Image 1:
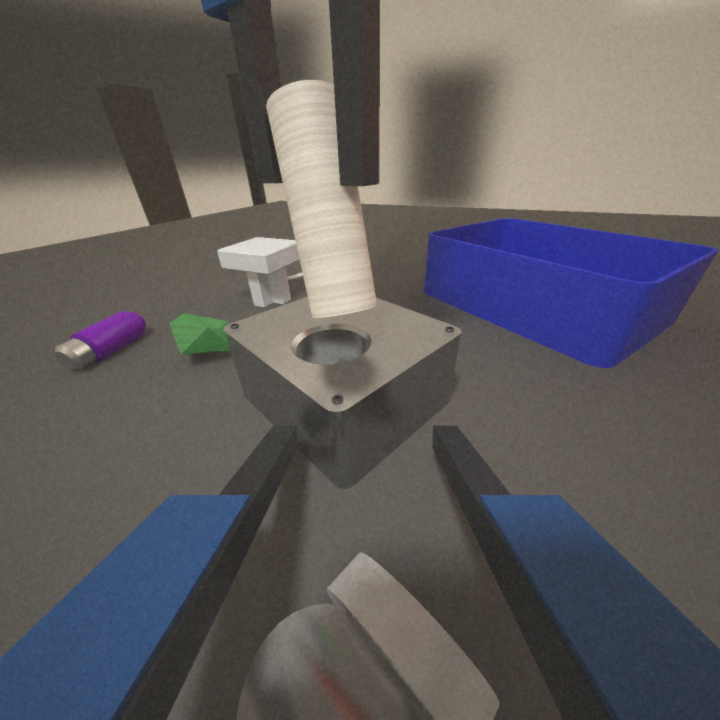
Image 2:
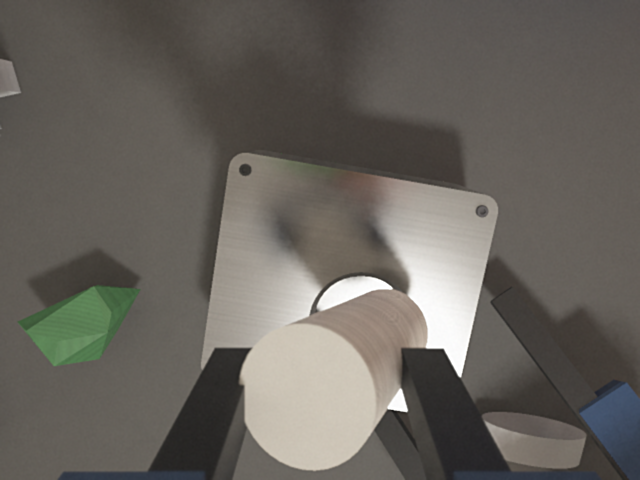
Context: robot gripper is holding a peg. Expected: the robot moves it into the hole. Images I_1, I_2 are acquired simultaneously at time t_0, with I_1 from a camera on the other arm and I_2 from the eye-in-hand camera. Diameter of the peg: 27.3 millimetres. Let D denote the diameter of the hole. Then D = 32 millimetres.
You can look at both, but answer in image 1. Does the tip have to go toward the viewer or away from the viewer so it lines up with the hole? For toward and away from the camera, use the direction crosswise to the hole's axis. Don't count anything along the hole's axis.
away
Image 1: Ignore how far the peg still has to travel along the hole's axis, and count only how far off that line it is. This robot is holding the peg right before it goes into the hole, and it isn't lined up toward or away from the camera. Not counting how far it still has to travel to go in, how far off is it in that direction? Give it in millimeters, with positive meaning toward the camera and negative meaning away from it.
+2.5 mm
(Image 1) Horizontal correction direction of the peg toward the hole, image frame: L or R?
L
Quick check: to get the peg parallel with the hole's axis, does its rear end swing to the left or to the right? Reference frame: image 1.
right
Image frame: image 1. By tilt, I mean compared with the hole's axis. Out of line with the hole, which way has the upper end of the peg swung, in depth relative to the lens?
Away from the lens
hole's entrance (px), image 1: (331, 341)
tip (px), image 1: (344, 310)
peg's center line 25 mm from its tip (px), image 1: (332, 247)
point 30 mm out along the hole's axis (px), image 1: (325, 276)
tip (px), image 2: (384, 331)
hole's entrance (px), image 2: (360, 323)
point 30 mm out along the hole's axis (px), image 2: (366, 357)
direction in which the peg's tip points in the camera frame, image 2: [0.30, 0.00, 0.95]
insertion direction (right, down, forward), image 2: [0.00, -0.17, 0.98]
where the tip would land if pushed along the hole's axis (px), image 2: (380, 315)
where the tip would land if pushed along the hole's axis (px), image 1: (346, 343)
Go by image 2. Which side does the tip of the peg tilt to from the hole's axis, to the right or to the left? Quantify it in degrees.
right, 15°
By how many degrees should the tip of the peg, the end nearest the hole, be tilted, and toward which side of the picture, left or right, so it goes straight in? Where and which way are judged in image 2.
15° to the left
